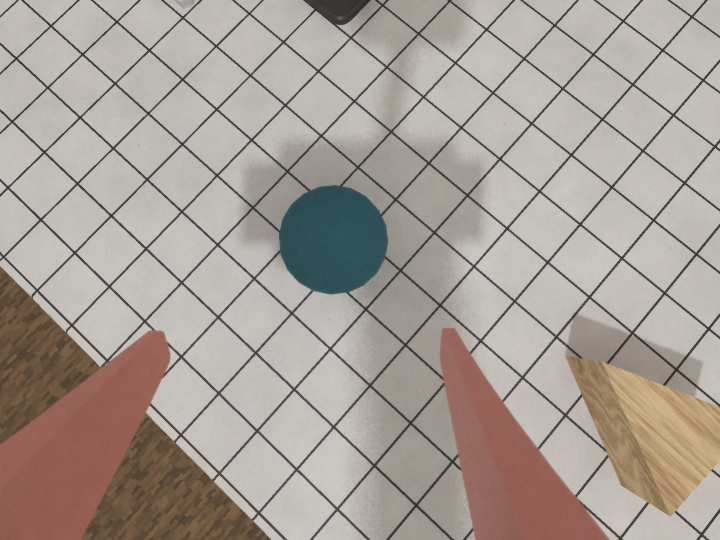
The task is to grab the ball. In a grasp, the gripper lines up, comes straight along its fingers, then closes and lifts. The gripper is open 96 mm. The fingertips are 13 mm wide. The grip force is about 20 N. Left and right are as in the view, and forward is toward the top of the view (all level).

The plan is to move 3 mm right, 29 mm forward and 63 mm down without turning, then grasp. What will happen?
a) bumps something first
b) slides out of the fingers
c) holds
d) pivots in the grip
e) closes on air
e
